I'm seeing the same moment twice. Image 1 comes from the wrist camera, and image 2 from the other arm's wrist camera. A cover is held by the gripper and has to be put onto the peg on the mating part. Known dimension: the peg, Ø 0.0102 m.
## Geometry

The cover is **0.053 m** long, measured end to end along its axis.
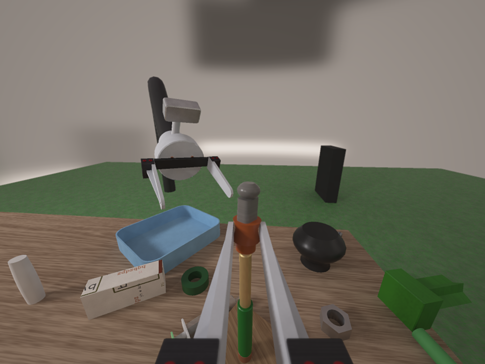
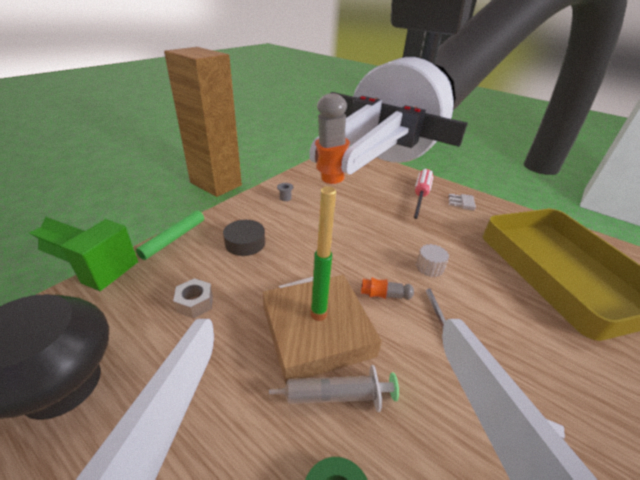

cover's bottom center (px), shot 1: (245, 248)
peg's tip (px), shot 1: (245, 252)
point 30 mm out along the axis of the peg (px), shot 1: (245, 219)
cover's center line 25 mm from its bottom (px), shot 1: (247, 218)
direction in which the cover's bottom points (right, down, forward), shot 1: [-0.04, 0.98, 0.20]
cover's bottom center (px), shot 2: (332, 177)
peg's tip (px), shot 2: (328, 189)
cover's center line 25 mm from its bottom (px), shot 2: (332, 142)
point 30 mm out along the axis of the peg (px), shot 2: (332, 146)
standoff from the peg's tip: 6.9 mm
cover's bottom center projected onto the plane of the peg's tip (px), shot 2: (331, 187)
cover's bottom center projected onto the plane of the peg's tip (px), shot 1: (245, 256)
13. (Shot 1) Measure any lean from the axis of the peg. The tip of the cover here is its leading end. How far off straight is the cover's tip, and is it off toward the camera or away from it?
6°, toward the camera
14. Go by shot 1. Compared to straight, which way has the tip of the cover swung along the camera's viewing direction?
Toward the camera
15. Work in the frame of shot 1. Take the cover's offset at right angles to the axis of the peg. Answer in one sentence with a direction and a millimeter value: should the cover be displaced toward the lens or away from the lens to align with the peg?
It should be displaced 4.2 mm away from the lens.
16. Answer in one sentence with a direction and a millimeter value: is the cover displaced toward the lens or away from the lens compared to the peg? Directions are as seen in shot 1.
It is displaced 4.2 mm toward the lens.
